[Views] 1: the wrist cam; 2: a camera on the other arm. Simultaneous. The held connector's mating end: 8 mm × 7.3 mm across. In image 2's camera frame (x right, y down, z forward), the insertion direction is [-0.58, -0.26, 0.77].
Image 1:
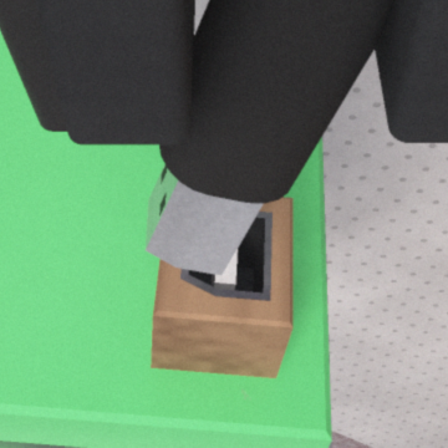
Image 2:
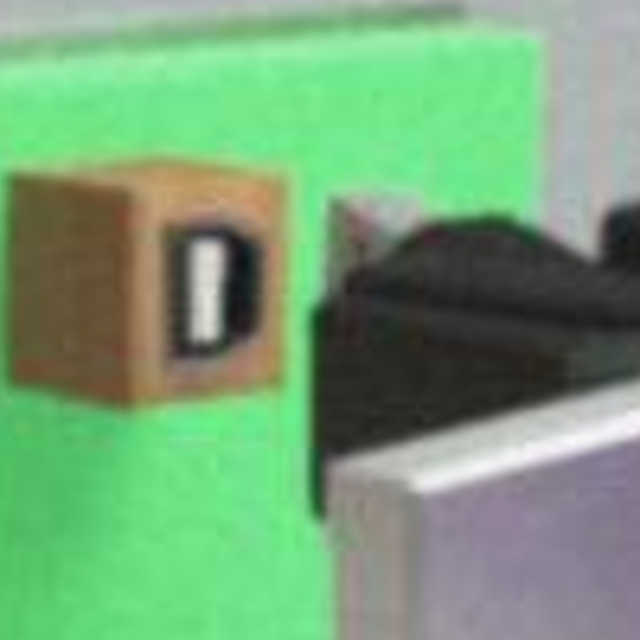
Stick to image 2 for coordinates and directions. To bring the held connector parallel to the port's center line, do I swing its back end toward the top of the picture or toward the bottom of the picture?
up
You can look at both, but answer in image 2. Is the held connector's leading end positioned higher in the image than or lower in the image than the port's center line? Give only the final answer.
higher
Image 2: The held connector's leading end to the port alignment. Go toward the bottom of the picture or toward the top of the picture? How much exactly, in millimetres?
down, 4.8 mm
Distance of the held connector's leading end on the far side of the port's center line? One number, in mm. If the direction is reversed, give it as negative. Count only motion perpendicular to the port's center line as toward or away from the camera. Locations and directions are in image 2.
3.9
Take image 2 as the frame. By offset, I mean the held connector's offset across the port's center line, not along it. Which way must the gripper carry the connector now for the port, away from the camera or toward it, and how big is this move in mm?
Toward the camera, 3.9 mm.
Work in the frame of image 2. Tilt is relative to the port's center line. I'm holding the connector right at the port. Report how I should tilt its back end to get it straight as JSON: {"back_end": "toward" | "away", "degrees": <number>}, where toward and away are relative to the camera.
{"back_end": "away", "degrees": 12}
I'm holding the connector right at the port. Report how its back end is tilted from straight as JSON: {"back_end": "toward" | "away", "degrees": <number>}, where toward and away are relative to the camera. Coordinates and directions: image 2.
{"back_end": "toward", "degrees": 12}
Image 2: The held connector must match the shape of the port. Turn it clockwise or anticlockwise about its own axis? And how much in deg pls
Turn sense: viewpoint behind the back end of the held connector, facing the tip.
clockwise, 3°
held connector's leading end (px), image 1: [183, 233]
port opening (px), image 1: [227, 251]
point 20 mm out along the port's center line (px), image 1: [245, 143]
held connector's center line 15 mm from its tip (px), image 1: [236, 127]
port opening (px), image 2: [214, 292]
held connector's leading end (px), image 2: [370, 244]
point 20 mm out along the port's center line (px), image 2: [415, 328]
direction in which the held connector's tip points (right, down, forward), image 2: [-0.36, -0.44, 0.82]
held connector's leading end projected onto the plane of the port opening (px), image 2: [269, 228]
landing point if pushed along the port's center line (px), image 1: [179, 282]
